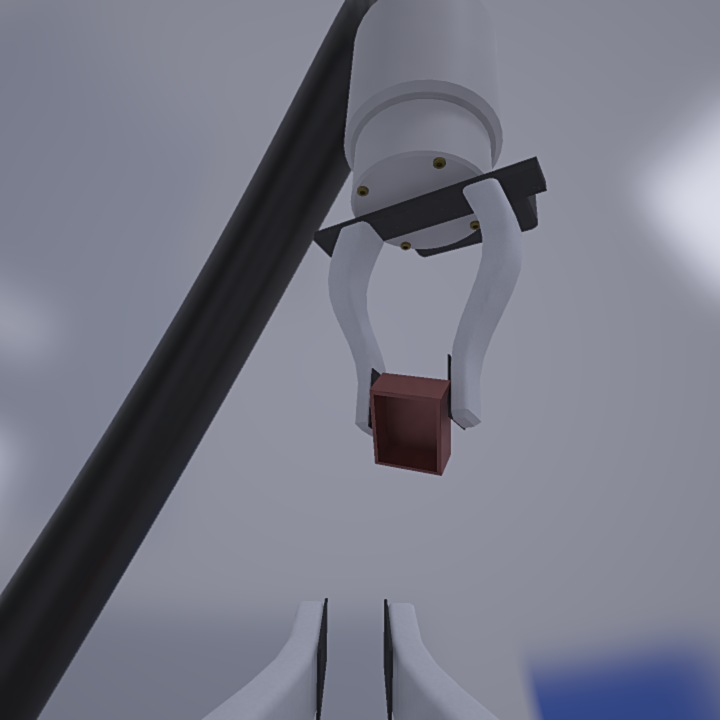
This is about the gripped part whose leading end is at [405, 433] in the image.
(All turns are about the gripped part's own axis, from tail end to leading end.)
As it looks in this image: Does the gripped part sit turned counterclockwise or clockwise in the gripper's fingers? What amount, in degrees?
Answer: Clockwise, 17 degrees
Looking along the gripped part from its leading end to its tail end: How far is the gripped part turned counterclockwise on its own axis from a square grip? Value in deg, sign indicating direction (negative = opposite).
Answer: -17
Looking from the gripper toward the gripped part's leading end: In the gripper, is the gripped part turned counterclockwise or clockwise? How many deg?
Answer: Counterclockwise, 17 degrees
